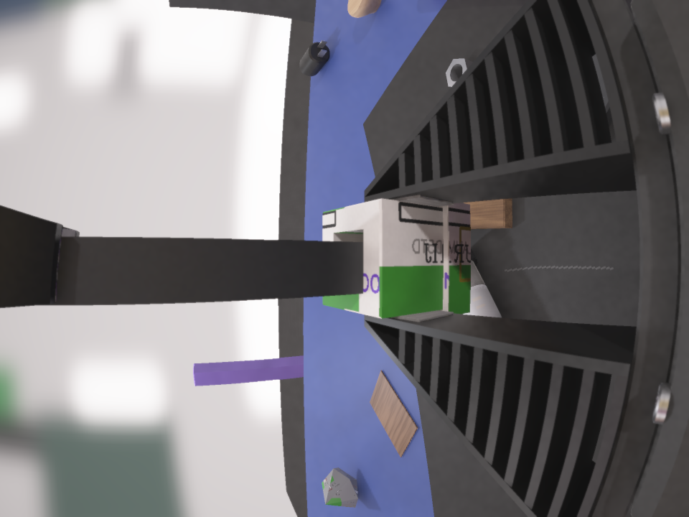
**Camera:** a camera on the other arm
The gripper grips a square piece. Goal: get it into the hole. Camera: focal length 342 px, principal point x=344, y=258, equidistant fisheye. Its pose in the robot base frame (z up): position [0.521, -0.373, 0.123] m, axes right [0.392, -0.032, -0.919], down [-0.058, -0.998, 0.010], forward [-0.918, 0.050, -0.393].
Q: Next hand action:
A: Shift the square piece 2 mm up in the image and 1 mm farther from the camera. Then guide it straight in.
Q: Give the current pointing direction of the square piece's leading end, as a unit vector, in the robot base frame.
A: [-0.16, 0.00, -0.99]
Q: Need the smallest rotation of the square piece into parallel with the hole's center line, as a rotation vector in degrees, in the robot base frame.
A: [0, 0, 0]
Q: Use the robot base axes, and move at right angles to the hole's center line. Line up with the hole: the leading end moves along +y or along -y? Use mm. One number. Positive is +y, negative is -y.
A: +2
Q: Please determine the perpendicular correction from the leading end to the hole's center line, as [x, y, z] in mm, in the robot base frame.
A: [-0.8, 2.0, 0.1]
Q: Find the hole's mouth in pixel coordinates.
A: x=347, y=258
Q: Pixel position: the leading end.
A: x=349, y=267
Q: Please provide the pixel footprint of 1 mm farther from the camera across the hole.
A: 2.5
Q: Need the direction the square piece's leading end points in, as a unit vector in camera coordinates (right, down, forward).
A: [0.84, 0.00, 0.54]
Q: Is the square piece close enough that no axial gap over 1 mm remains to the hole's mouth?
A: yes
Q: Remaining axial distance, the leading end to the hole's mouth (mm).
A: 0 mm
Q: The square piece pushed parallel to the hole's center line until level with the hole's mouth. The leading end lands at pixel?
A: x=349, y=267
